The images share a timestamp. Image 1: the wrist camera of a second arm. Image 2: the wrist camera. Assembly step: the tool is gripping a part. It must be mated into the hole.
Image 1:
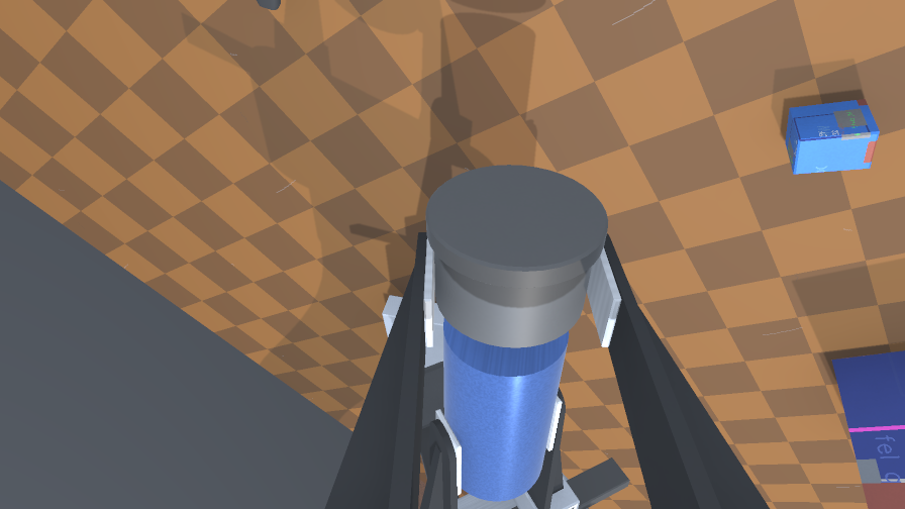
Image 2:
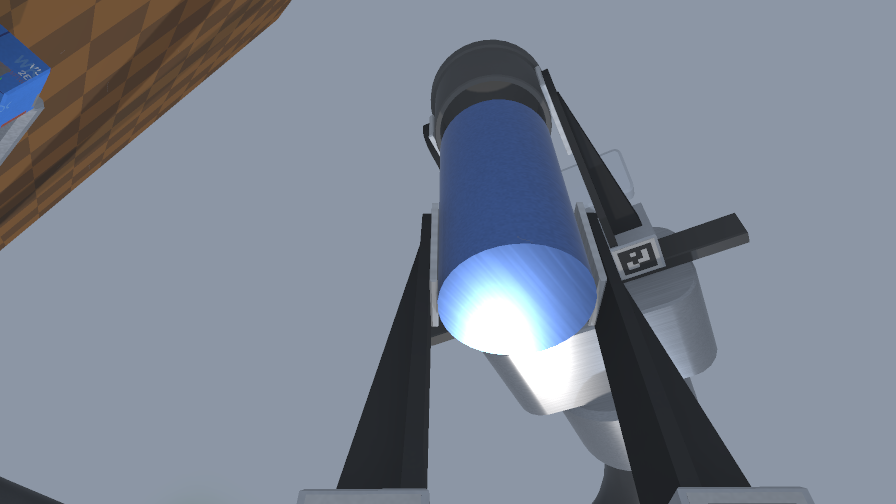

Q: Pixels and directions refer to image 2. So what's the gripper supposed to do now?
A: It's lined up and straight, so push it straight in.
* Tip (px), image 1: (505, 326)
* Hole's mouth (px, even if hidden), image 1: (508, 292)
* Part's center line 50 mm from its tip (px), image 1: (495, 436)
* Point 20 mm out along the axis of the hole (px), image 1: (503, 348)
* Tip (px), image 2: (495, 151)
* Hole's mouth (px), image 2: (493, 131)
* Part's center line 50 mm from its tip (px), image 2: (512, 271)
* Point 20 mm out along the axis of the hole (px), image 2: (497, 167)
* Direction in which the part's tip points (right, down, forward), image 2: [0.00, -0.65, 0.76]
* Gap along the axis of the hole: 11.7 mm
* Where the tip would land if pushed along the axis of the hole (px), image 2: (493, 131)
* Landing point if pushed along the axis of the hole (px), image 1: (508, 292)

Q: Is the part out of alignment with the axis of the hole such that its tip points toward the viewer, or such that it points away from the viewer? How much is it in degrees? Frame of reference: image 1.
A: 0°
